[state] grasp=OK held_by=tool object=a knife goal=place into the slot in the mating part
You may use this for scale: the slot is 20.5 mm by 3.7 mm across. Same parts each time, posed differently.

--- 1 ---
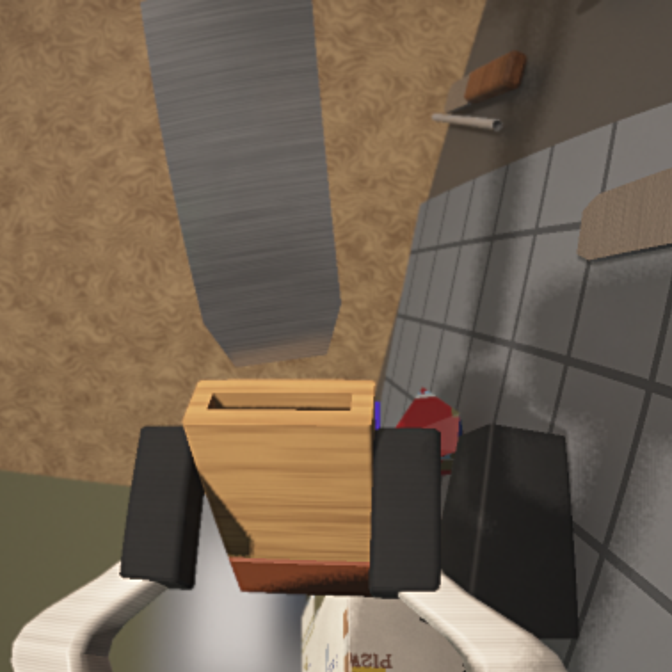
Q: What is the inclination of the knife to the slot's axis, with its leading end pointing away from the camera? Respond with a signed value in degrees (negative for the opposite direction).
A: -5
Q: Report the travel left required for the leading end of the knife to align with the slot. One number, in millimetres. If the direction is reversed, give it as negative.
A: 1.2
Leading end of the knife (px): [281, 359]

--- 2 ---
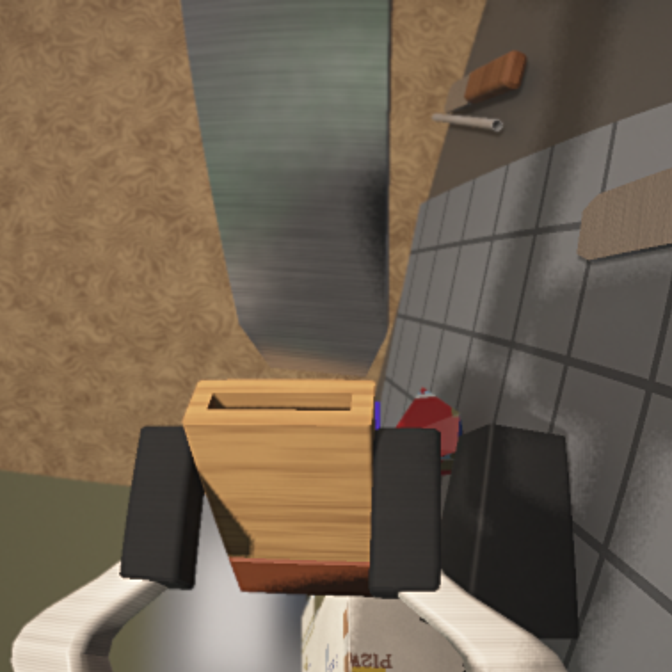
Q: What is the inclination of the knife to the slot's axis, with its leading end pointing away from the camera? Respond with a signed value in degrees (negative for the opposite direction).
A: 8
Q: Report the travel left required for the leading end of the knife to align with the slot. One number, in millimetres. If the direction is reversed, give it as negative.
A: 5.9
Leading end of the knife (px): [317, 369]

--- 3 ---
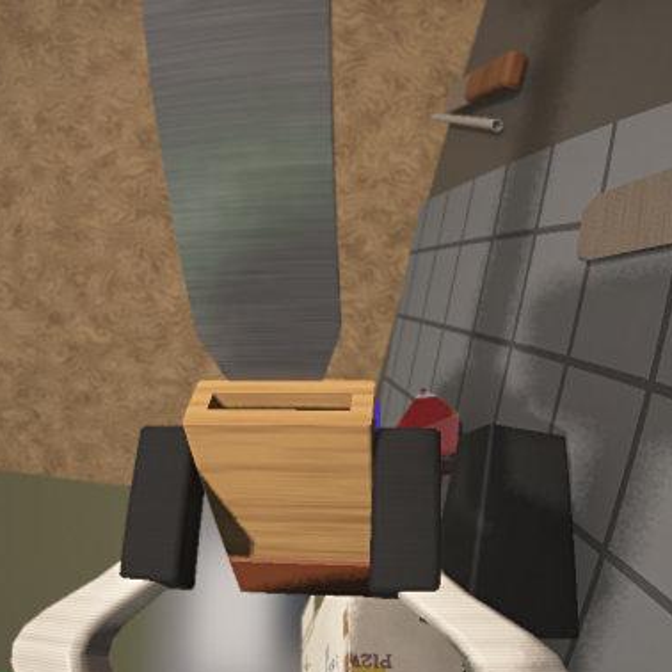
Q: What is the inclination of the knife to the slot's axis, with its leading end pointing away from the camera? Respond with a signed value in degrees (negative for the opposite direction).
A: 0
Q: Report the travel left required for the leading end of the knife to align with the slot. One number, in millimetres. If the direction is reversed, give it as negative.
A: 0.0
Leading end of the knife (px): [275, 378]

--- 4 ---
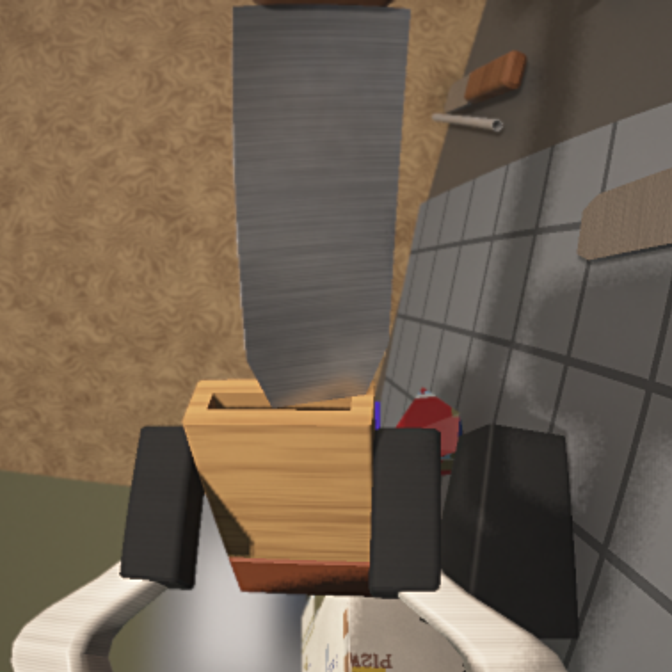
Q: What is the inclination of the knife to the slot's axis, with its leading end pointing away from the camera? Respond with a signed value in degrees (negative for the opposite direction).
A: -6
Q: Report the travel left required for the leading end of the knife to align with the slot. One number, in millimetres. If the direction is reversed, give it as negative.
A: 5.5
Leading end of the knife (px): [318, 399]

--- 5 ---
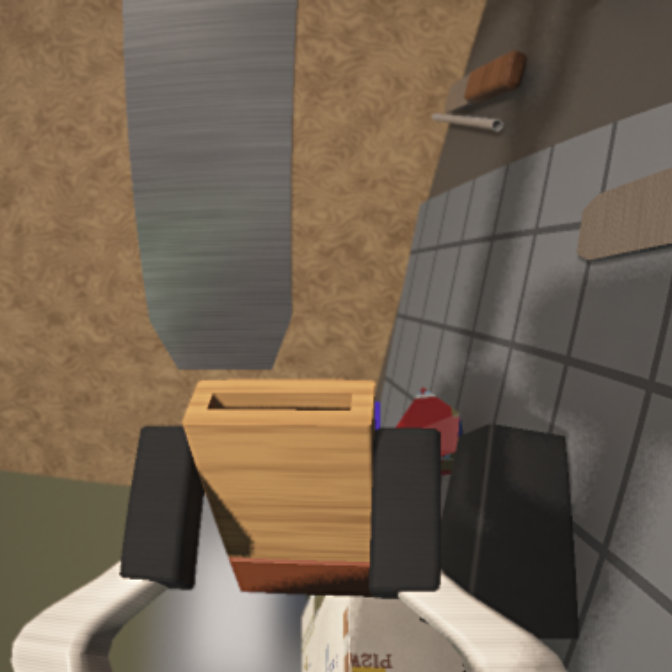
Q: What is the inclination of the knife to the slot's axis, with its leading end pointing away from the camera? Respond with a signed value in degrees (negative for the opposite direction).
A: -4
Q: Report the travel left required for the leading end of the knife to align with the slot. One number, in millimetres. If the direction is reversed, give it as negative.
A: -6.4
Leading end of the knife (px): [225, 367]

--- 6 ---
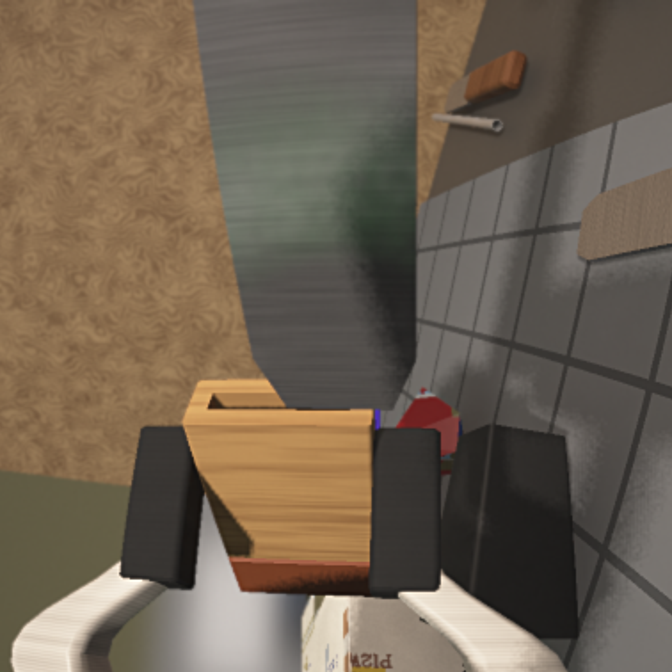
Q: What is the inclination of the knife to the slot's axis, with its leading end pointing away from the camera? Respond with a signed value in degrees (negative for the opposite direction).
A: 0
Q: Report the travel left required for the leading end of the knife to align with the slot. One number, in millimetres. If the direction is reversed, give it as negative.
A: 7.8
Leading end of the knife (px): [339, 406]

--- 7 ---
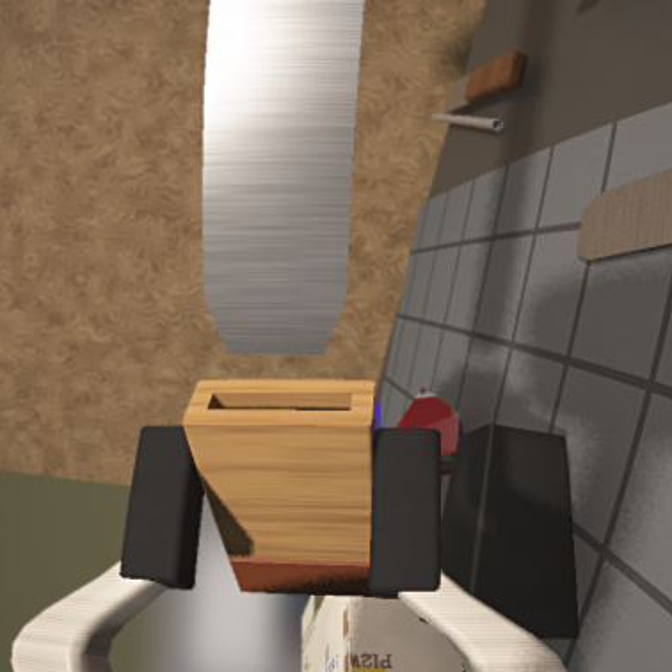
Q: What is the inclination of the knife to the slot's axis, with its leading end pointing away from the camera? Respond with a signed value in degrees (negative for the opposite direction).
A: -18
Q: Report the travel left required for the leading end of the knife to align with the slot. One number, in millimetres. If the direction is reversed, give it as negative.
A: 0.6
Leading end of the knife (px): [275, 352]

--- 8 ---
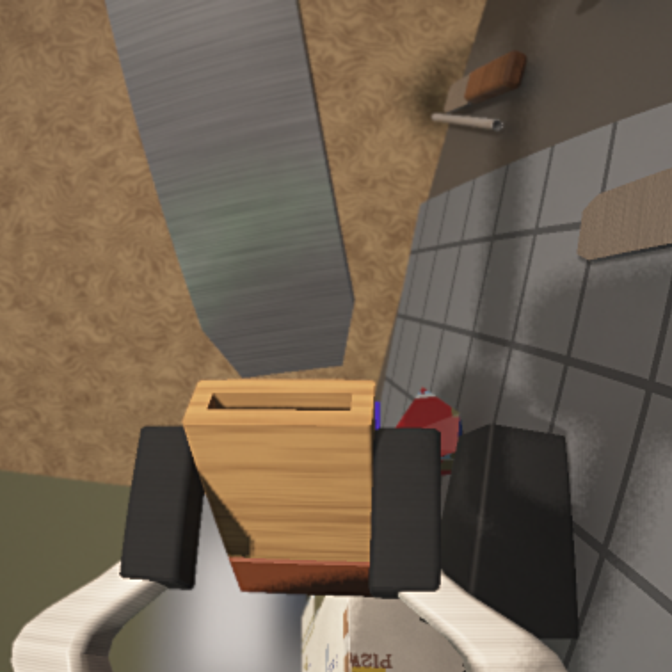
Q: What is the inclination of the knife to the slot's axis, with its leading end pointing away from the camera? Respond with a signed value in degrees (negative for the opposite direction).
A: -6
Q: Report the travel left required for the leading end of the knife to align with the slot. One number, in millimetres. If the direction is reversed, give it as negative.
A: 2.3
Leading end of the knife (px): [292, 369]
